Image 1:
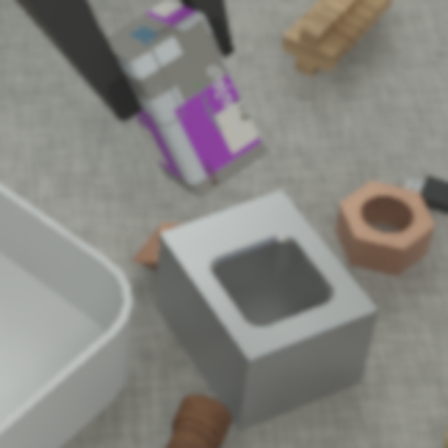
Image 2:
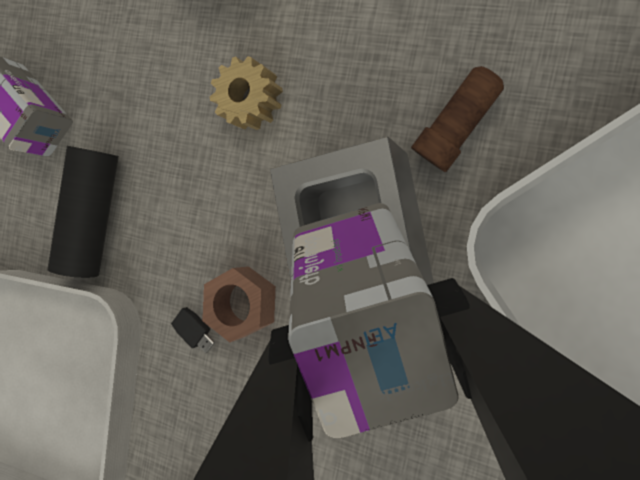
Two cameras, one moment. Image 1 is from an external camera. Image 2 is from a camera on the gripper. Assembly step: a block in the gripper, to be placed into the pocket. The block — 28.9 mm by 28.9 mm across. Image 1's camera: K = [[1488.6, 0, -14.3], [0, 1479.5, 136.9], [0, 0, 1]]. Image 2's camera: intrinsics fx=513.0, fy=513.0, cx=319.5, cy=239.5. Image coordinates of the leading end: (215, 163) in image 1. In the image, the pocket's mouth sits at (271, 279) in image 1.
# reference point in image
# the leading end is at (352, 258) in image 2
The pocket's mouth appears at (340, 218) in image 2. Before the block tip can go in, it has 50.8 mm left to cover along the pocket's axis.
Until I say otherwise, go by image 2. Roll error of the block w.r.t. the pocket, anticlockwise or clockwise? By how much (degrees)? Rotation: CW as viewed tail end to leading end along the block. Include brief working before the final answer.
Across its leading end, its midline runs from (305, 272) to (399, 244)
Matched to the pocket, that would run from (305, 270) to (399, 246)
So it's rolled about 2° anticlockwise
Final answer: 2° anticlockwise

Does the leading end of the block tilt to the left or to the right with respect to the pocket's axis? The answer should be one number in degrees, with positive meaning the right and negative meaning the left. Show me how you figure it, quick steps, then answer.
Leading end at (352, 258)
50 mm back along its center line: (373, 357)
If it were straight, that would be at (283, 266)
The difference has a component of 79.2 px to the right
At about 4.6 px/mm, that's 79.2 / 4.6 = 17.2 mm
Its tail end leans asin(17.2 / 50) = 20° that way, so its leading end points to the left
Final answer: -20

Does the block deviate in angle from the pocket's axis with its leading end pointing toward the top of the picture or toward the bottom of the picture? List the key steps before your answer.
Leading end at (352, 258)
50 mm back along its center line: (373, 357)
If it were straight, that would be at (283, 266)
The difference has a component of 91.4 px toward the bottom of the picture
At about 4.86 px/mm, that's 91.4 / 4.86 = 18.8 mm
Its tail end leans asin(18.8 / 50) = 22° that way, so its leading end points toward the top of the picture
Final answer: up

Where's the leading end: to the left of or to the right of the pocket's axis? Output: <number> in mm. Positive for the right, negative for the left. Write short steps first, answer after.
Leading end at (352, 258), pocket at (340, 218)
Gap along the axis ≈ 50.8 mm
Pushed straight in, it lands at (388, 254)
Its miss has a component of 48.5 px to the right
Scale that way ≈ 2.44 px/mm
Offset = 48.5 / 2.44 = 19.9 mm
Final answer: 19.9

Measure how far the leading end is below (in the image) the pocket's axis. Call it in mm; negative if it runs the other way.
14.1

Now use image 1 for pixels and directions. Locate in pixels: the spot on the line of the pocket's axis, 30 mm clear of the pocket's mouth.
(279, 223)

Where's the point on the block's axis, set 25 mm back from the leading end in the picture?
(185, 103)

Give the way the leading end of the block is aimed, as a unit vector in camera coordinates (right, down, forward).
[0.45, 0.81, 0.38]

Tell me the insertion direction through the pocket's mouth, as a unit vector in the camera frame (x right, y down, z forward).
[0.04, 0.71, 0.70]

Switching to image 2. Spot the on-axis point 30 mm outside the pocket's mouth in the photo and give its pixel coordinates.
(314, 215)

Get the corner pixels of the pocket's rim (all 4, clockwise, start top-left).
(295, 188), (371, 169), (387, 251), (310, 266)

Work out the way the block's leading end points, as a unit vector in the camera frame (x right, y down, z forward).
[-0.03, -0.38, 0.93]

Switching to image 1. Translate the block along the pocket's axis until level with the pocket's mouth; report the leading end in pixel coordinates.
(205, 260)

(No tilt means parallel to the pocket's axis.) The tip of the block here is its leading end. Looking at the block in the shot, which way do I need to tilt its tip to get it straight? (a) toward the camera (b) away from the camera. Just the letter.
b

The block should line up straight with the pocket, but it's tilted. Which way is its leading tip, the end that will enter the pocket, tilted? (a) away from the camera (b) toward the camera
b
